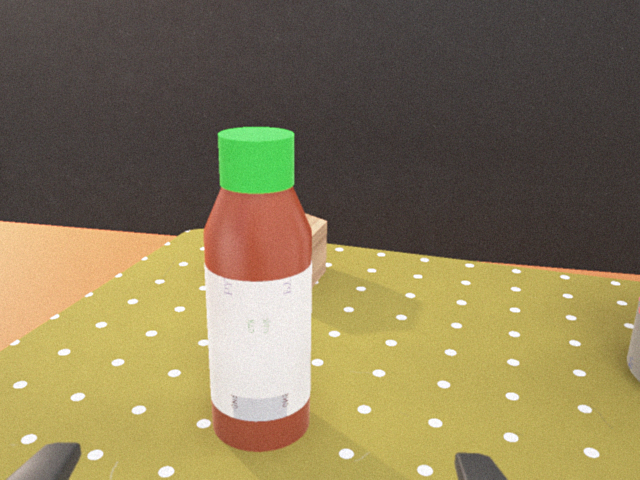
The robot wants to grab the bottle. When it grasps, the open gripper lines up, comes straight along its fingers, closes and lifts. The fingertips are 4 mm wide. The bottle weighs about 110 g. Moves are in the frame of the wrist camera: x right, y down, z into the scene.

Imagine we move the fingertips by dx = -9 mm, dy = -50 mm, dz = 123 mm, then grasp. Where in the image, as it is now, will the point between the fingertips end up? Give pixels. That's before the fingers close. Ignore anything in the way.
(269, 221)

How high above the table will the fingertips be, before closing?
91 mm

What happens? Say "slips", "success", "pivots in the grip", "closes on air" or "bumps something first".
success

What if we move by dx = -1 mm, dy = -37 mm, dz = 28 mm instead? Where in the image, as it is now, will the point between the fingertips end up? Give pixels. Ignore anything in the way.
(270, 264)
